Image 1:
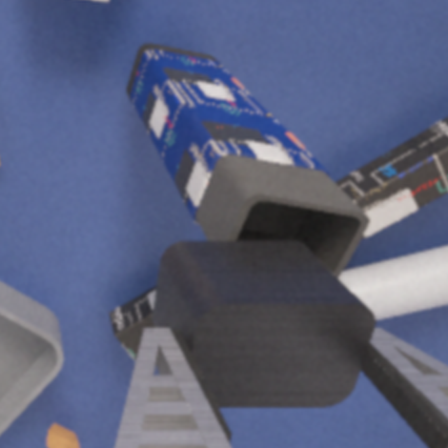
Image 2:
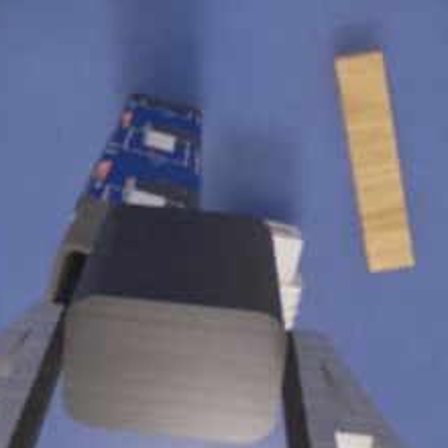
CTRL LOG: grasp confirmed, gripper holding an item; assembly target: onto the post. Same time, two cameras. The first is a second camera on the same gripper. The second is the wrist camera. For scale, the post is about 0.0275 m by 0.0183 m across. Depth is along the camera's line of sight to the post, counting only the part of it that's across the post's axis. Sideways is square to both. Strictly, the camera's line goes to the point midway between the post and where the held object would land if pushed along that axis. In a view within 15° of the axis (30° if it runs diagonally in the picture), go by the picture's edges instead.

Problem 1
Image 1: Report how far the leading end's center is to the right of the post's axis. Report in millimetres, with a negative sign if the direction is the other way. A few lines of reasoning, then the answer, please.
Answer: Leading end at (228, 287), post at (293, 242)
Gap along the axis ≈ 2.2 mm
Pushed straight on, it lands at (225, 282)
Its miss has a component of 78.6 px left
Scale that way ≈ 4.92 px/mm
Offset = 78.6 / 4.92 = 16.0 mm
Answer: -16.0
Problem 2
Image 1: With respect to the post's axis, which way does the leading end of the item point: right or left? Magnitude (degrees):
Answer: 4° left
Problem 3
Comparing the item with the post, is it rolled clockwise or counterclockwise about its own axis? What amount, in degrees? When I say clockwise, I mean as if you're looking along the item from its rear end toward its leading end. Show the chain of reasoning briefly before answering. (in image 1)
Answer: Across its leading end, its midline runs from (155, 287) to (301, 287)
Matched to the post, that would run from (158, 275) to (296, 298)
So it's rolled about 10° counterclockwise
Answer: 10° counterclockwise
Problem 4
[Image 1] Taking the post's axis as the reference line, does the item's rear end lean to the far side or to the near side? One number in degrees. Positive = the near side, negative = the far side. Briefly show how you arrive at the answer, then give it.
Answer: If it were straight, the item would be seen about 37° from end-on
It's seen about 34° from end-on
Its rear end leans 37 - 34 = 3° to the near side, so its leading end points to the far side
Answer: 3
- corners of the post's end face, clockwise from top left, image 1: (249, 192), (375, 214), (333, 287), (215, 267)
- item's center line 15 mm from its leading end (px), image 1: (252, 321)
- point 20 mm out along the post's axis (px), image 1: (331, 293)
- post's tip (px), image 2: (117, 301)
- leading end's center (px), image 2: (184, 262)
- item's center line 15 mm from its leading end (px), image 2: (178, 313)
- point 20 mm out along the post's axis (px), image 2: (100, 367)
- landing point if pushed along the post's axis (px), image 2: (185, 257)
